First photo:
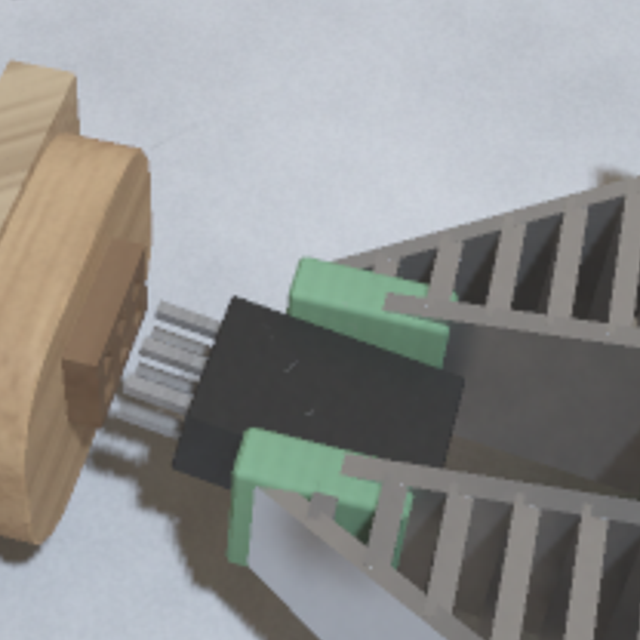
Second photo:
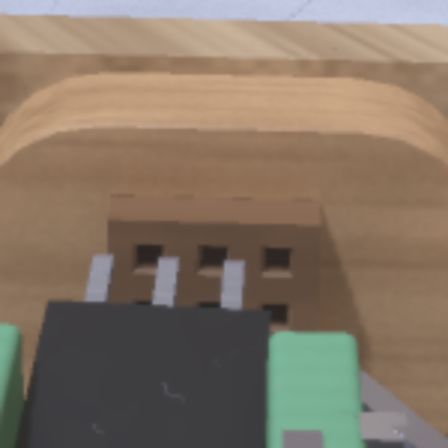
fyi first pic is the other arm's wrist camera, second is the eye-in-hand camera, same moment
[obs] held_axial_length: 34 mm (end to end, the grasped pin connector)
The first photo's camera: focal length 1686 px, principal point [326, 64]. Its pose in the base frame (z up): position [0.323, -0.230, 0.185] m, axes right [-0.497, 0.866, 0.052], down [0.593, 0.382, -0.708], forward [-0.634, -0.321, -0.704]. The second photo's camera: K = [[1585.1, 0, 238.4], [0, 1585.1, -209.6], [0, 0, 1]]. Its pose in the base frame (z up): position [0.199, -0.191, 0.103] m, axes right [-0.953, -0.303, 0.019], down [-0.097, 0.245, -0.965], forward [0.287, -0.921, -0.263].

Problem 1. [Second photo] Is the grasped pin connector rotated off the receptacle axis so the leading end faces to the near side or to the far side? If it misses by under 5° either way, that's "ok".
near side

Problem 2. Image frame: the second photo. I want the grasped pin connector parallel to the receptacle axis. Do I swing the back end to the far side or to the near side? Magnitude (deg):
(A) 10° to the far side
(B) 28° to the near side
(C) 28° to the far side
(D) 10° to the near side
D

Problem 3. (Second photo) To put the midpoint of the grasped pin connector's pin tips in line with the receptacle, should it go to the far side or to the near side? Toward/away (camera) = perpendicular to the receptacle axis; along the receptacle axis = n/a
far side

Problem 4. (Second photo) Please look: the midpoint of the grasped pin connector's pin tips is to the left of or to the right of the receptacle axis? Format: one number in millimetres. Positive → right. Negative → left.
-3.4

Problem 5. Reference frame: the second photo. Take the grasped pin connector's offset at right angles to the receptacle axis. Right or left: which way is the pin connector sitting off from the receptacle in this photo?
left

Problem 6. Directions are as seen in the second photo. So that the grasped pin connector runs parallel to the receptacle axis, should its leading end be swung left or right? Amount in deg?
1° left

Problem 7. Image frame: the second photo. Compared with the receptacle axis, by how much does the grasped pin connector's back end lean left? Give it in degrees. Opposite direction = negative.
1
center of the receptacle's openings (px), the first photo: [123, 336]
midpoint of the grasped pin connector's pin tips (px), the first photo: [138, 358]
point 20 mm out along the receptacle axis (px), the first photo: [298, 375]
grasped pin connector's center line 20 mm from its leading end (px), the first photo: [311, 420]
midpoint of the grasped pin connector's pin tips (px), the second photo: [169, 291]
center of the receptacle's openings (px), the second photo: [212, 288]
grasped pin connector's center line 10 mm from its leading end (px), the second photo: [156, 388]
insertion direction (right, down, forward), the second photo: [0.02, -0.26, 0.96]
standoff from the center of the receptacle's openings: 2.8 mm
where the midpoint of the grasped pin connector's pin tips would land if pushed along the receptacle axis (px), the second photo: [171, 271]
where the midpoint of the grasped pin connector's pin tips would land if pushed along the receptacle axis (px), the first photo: [113, 352]
